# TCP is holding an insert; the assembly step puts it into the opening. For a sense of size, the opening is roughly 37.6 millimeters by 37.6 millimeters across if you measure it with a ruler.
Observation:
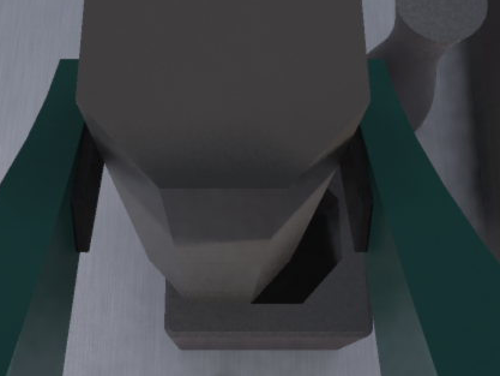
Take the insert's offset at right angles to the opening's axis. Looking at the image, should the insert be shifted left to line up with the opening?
No
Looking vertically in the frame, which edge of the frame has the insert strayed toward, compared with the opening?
The bottom edge
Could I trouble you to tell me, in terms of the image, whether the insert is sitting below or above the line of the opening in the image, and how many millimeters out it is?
Below, 1.0 mm
